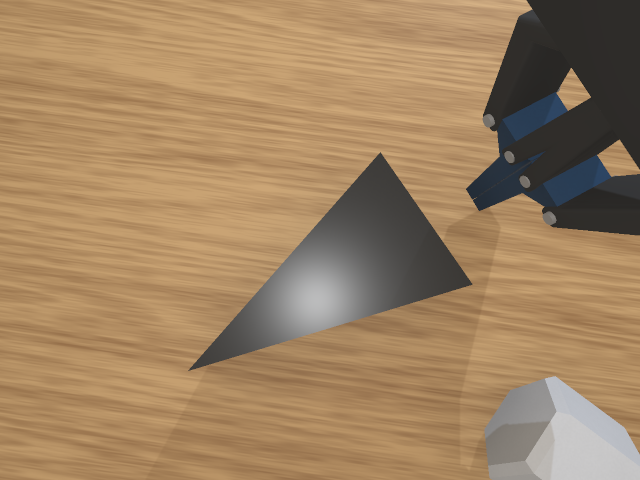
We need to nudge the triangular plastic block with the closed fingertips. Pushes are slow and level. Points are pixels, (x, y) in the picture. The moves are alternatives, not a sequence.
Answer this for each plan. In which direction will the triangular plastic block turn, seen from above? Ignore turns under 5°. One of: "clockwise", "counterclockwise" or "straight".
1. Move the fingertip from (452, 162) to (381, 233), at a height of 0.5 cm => straight
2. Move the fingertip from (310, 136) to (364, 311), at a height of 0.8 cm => clockwise
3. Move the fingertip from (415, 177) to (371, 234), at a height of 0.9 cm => straight
